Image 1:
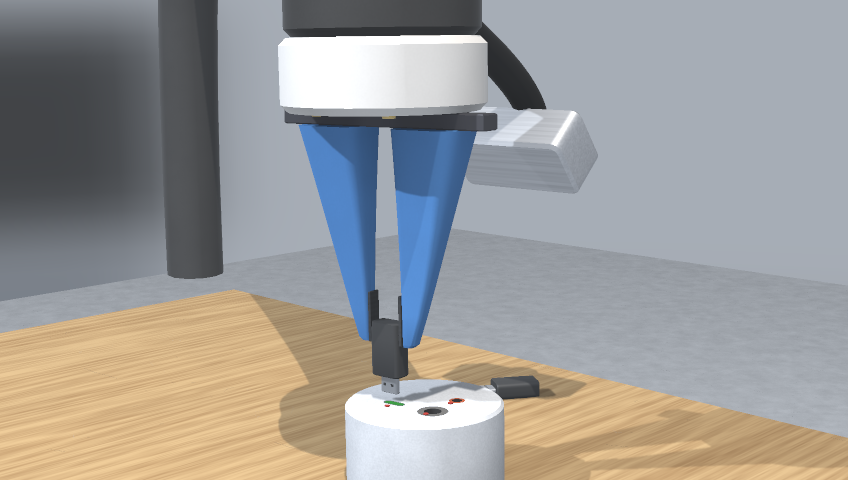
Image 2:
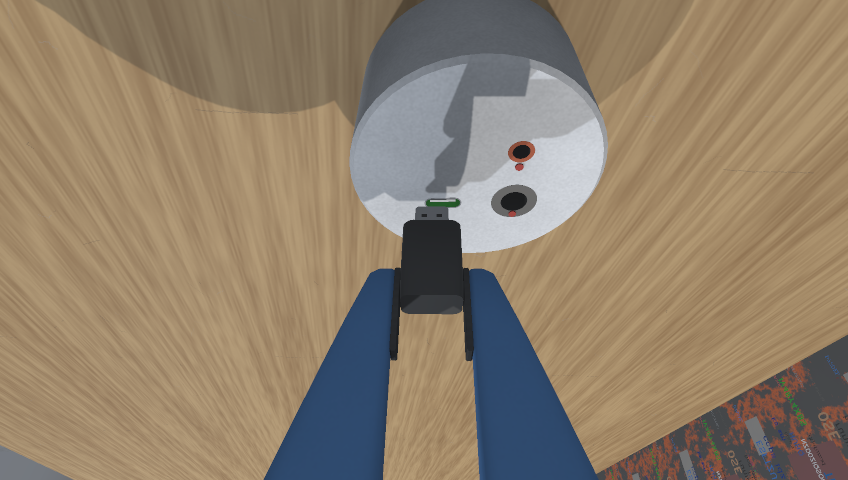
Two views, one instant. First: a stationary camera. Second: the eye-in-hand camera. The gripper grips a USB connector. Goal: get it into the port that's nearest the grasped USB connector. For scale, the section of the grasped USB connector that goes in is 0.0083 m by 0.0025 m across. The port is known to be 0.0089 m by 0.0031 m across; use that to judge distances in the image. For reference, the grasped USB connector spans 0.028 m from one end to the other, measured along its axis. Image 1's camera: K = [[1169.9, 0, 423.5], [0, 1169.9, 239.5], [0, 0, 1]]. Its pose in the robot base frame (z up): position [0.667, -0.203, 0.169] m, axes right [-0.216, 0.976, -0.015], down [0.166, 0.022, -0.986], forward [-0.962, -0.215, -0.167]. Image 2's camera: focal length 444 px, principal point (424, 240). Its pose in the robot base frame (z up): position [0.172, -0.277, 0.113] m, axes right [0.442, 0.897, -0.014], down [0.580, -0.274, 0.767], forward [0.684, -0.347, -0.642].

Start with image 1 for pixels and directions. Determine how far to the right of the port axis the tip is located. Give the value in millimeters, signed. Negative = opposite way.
-1.3
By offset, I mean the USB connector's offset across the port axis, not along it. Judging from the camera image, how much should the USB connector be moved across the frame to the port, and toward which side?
1.3 mm toward the right
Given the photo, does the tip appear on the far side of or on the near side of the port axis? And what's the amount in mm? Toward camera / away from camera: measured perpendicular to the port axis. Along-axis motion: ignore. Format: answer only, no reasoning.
Far side, 2.9 mm
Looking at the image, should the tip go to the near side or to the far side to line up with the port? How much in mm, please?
Near side, 2.9 mm
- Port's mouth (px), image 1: (394, 403)
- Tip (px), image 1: (390, 392)
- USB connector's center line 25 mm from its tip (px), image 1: (389, 329)
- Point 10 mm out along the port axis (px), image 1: (393, 378)
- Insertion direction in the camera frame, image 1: [0.01, 0.99, 0.17]
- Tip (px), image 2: (431, 209)
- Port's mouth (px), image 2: (442, 203)
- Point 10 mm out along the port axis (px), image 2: (443, 232)
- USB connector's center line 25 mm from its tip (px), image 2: (431, 293)
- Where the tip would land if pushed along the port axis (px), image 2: (431, 199)
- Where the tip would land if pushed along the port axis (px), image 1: (390, 401)
